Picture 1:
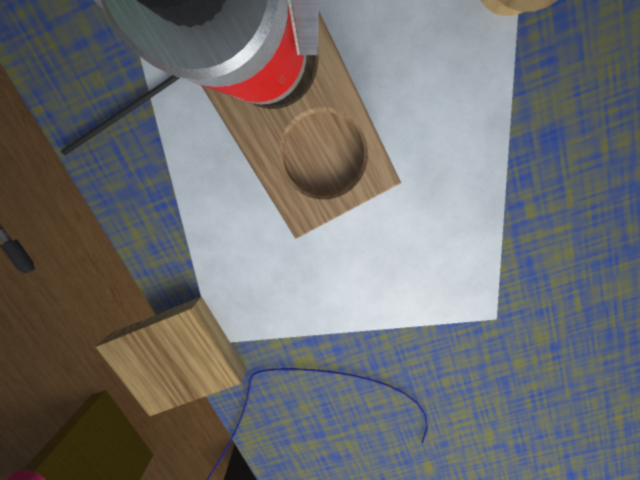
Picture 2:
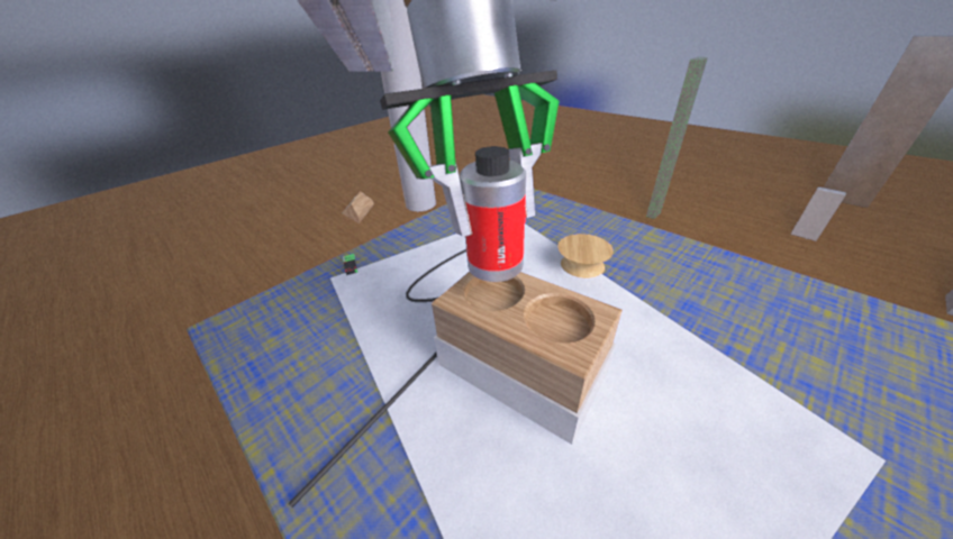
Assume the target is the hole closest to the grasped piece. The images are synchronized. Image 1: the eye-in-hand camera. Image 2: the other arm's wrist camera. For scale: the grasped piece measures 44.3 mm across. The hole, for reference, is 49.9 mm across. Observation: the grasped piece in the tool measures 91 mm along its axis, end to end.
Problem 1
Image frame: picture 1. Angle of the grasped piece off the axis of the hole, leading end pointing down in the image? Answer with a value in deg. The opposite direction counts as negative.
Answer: 0

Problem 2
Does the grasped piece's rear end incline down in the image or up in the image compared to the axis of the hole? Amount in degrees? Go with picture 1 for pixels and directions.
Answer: 0°

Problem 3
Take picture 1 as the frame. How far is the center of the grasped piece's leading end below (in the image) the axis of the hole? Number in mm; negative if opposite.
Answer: 4.6

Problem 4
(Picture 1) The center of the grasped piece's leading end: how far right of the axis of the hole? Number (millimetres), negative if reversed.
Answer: 0.0

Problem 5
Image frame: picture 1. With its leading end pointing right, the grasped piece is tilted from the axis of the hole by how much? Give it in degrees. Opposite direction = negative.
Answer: 0
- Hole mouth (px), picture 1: (269, 56)
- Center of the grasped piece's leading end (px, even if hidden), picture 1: (259, 53)
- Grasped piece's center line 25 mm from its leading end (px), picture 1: (245, 38)
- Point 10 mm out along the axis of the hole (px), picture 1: (266, 51)
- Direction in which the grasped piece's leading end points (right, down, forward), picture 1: [0.01, -0.31, 0.95]
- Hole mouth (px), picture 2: (493, 288)
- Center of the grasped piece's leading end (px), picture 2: (495, 265)
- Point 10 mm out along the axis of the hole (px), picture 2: (493, 279)
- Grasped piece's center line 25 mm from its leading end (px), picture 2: (494, 239)
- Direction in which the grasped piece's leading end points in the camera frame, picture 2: [0.06, 0.79, 0.61]
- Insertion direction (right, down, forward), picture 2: [0.05, 0.79, 0.61]
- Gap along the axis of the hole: 27.6 mm
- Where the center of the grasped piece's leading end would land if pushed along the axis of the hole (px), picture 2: (496, 292)
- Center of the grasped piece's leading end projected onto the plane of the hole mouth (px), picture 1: (270, 65)
